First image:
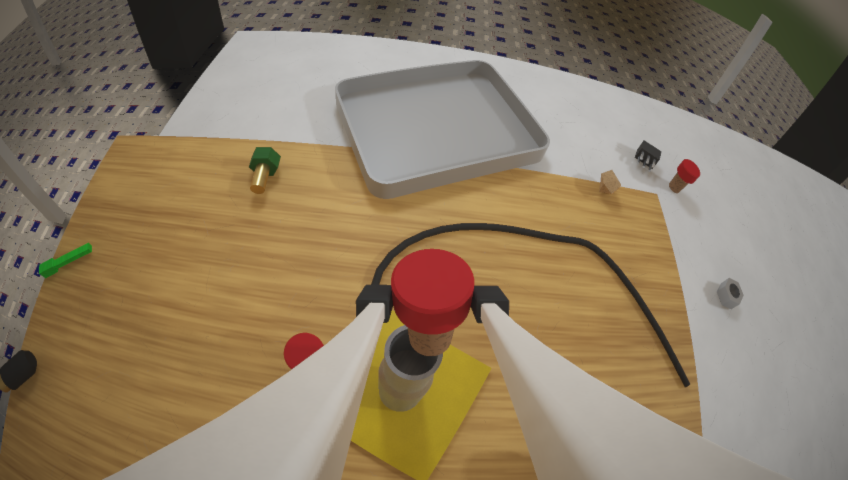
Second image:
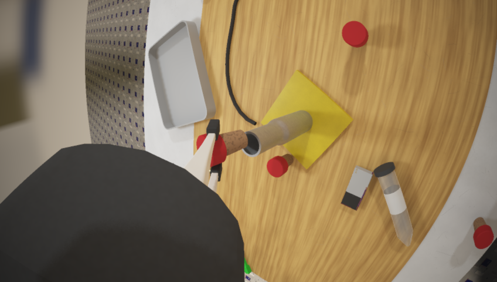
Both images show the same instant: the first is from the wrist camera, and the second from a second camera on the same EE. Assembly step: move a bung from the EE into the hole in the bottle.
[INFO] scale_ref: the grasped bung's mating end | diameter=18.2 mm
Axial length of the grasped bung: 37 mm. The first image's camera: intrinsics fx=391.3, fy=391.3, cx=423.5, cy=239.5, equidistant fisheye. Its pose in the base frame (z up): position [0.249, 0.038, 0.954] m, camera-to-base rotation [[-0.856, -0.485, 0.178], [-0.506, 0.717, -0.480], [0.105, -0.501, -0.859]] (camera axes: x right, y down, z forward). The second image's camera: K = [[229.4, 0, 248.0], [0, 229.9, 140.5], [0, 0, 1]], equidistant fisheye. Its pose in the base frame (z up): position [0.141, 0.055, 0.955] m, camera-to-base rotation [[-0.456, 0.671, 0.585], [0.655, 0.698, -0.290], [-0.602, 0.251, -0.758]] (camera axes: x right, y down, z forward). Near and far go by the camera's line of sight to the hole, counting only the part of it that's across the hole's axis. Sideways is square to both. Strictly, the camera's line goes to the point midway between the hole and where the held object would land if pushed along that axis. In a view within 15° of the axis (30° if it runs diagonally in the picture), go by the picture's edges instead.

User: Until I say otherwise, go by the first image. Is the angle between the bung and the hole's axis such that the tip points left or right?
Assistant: Right
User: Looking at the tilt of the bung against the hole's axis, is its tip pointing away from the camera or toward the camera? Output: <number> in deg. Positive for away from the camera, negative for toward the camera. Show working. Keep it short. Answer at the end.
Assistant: Tip at (430,337)
30 mm back along its center line: (432,290)
If it were straight, that would be at (442,311)
The difference has a component of 16.6 px away from the camera
At about 2.95 px/mm, that's 16.6 / 2.95 = 5.6 mm
Its back end leans asin(5.6 / 30) = 11° that way, so its tip points toward the camera
Answer: -11
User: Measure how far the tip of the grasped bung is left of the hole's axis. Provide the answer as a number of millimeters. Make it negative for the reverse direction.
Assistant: -4.0
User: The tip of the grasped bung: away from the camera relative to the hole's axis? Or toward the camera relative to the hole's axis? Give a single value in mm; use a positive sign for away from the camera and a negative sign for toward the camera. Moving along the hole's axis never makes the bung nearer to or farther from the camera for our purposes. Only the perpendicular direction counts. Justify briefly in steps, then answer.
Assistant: The first image: tip at (430,337), hole at (413,351)
The second image: tip at (241,138), hole at (250,144)
Let g be the gap along the axis, d the offset away from the first image's camera, and s the offset to the right in the first image
s ≈ 4.0 mm
In the first image it looks 7.1 mm out along the axis: 0.25 g + 0.97 d - 0.05 s = 7.1
In the second image it looks 4.4 mm out along the axis: 0.65 g + 0.43 d - 0.62 s = 4.4
Solving: g = 6.8 mm, d = 5.8 mm
Answer: 5.8
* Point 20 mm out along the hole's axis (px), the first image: (418,337)
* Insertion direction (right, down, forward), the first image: [-0.11, 0.50, 0.86]
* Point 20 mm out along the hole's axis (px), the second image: (235,150)
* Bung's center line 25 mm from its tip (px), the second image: (216,147)
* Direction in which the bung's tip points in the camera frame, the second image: [0.78, -0.27, 0.57]
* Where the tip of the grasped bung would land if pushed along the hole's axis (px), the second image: (246,136)
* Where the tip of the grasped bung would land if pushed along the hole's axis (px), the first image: (428,342)
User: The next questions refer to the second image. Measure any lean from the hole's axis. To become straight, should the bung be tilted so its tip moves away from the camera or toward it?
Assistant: It should be tilted so its tip moves away from the camera.
